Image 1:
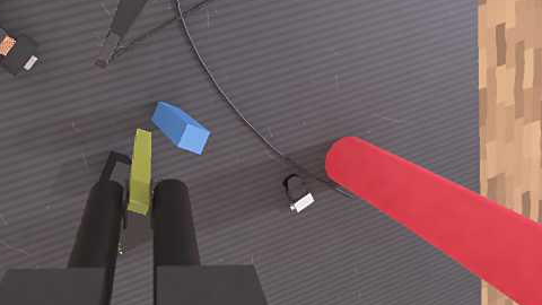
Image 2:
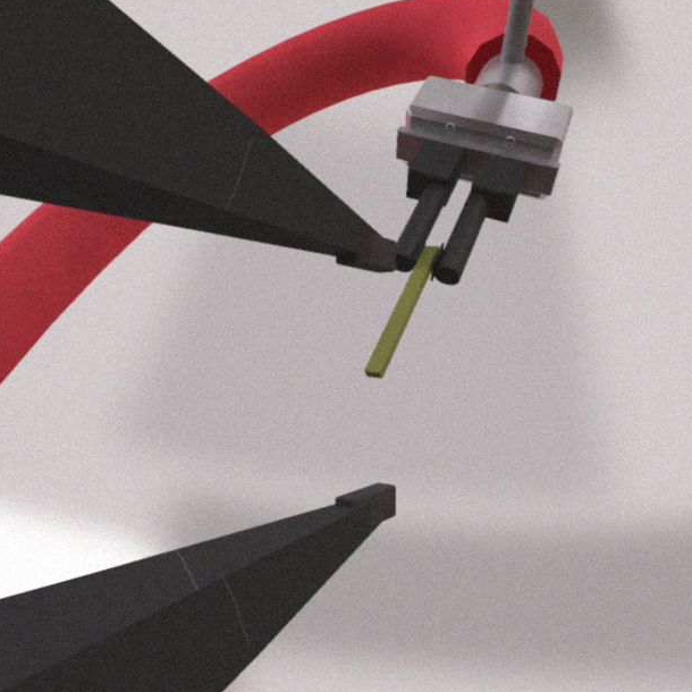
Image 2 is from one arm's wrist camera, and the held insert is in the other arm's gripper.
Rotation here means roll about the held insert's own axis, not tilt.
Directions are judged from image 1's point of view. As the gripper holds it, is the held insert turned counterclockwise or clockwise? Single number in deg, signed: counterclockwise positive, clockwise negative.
-18
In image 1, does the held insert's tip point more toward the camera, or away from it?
away
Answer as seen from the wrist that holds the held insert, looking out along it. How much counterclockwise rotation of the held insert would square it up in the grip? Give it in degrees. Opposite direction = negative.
18
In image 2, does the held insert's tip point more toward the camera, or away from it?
toward
